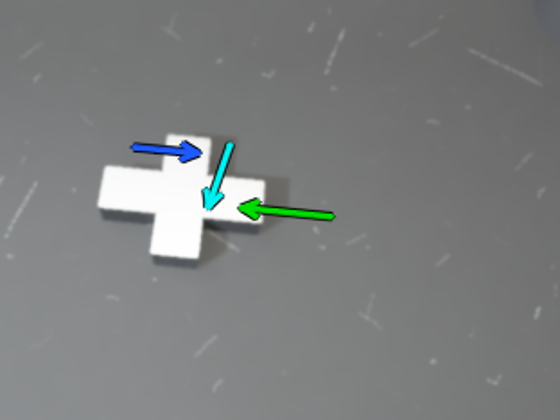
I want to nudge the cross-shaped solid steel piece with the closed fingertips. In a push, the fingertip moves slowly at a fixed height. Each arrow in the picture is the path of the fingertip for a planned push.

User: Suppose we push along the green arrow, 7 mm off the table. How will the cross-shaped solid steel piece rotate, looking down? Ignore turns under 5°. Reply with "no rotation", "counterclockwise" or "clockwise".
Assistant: no rotation
